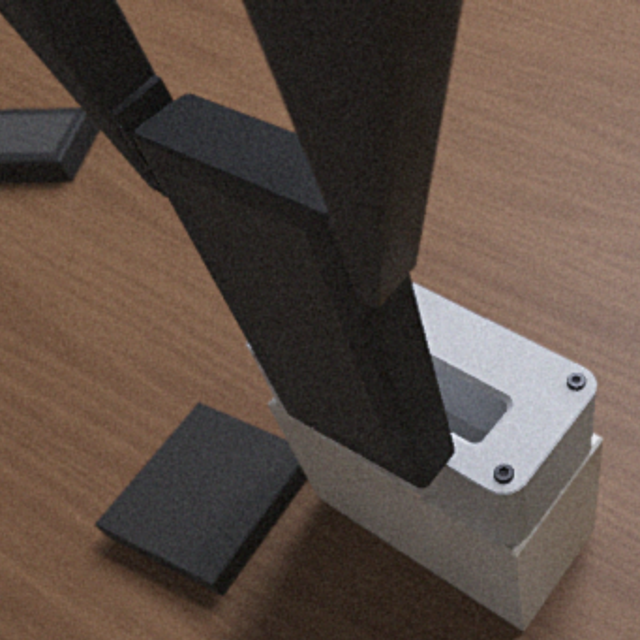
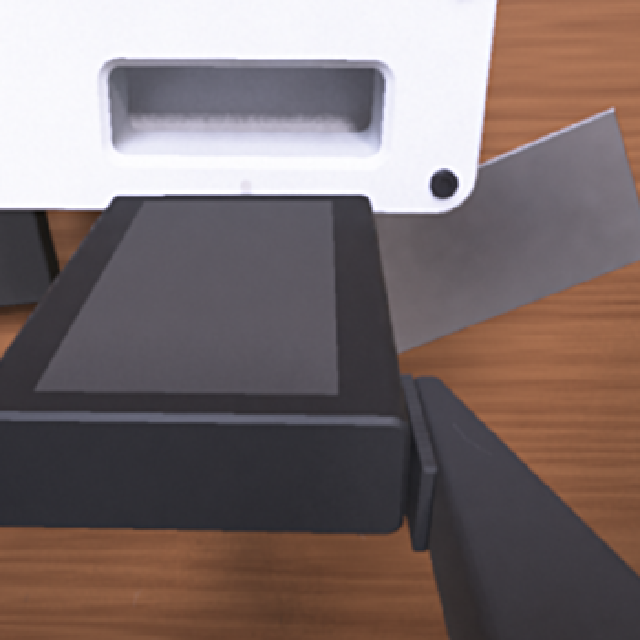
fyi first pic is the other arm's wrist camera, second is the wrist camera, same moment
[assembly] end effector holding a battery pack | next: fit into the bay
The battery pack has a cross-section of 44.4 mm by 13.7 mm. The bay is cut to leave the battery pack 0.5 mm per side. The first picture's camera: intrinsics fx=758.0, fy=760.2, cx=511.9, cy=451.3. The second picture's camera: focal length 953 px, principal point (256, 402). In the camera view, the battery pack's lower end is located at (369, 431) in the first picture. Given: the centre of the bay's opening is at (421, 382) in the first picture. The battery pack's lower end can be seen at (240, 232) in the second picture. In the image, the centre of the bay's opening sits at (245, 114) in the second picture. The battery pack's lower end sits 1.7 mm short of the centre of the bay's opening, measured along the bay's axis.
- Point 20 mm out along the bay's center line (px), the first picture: (409, 330)
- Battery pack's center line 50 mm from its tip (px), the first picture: (306, 280)
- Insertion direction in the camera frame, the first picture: [0.05, 0.53, 0.85]
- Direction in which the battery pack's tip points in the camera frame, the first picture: [0.08, 0.54, 0.84]
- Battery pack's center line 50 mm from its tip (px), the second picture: (211, 356)
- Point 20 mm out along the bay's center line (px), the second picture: (241, 142)
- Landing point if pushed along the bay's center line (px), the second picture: (241, 229)
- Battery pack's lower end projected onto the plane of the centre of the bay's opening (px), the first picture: (370, 435)
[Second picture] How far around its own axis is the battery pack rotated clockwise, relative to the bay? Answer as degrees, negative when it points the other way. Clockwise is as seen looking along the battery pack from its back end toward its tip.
-1
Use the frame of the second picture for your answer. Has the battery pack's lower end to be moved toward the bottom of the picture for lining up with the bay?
No
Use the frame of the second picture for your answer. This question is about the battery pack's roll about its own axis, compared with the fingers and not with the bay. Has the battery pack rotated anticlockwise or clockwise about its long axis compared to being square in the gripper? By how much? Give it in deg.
Anticlockwise, 1°
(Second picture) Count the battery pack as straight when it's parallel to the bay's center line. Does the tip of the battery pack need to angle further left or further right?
Further left
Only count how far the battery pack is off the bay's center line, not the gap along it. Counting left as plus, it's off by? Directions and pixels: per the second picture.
0.9 mm
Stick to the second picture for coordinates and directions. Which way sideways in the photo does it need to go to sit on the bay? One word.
right
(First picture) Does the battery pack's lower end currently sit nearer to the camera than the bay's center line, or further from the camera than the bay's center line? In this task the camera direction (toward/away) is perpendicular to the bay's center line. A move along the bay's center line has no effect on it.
Nearer
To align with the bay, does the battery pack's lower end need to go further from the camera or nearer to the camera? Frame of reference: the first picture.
Further
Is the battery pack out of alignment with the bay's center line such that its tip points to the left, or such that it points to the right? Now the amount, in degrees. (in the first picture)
Right, 1°
